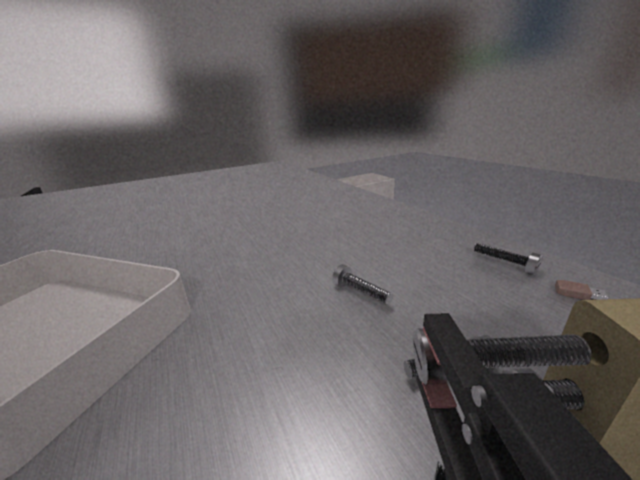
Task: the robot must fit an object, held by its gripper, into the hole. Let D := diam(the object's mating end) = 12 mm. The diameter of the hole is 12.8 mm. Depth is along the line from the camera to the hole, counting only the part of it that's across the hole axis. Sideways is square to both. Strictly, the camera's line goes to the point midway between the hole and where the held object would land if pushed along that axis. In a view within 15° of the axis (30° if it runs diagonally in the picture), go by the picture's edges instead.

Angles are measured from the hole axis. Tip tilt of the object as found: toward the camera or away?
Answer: As found, the tip is tilted 5.8° toward the camera.
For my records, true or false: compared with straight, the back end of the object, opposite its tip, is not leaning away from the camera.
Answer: False
